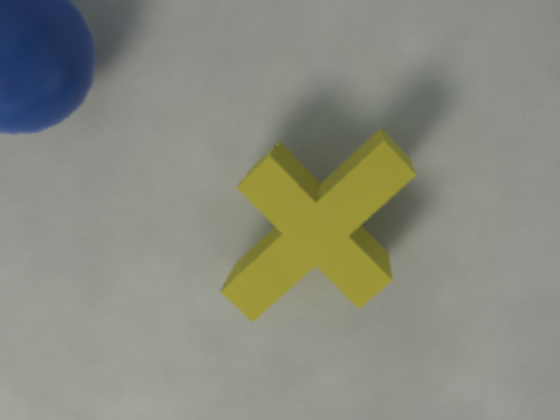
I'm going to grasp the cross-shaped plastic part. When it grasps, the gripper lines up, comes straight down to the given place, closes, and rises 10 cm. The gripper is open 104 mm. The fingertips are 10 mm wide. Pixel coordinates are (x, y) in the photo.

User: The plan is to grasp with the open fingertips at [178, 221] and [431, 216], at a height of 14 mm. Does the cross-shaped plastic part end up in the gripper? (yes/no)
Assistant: yes
